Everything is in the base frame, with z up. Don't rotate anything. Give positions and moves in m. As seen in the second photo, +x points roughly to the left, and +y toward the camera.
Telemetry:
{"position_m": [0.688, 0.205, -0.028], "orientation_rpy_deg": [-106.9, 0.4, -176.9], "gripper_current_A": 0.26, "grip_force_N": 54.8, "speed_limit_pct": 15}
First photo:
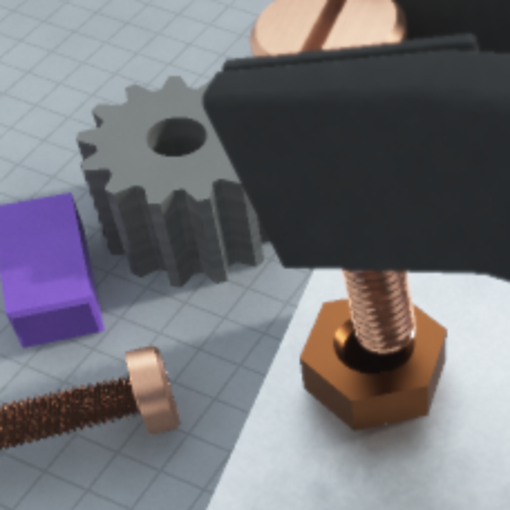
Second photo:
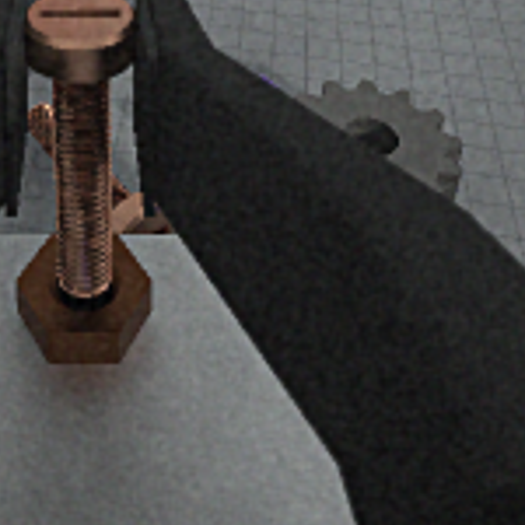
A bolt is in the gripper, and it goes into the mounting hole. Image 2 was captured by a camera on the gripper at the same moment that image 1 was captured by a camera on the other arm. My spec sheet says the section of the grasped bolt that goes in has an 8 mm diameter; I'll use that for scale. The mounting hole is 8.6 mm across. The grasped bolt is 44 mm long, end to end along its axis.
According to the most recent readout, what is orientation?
[-106.9, 0.4, -176.9]

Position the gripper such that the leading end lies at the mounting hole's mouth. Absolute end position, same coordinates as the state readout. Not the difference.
[0.688, 0.203, -0.030]
